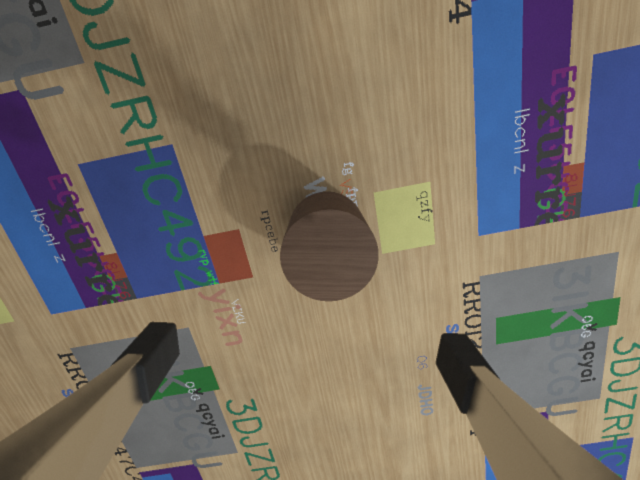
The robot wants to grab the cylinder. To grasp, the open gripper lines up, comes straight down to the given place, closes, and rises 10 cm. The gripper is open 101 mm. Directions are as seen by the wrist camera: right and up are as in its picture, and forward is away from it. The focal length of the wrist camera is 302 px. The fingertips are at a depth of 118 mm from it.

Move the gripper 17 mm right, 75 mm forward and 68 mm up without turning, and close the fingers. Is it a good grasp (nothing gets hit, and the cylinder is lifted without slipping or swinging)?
No.

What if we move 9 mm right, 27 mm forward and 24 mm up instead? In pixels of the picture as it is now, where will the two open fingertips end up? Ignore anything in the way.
[225, 270] and [435, 278]

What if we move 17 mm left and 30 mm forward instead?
[172, 318] and [378, 326]
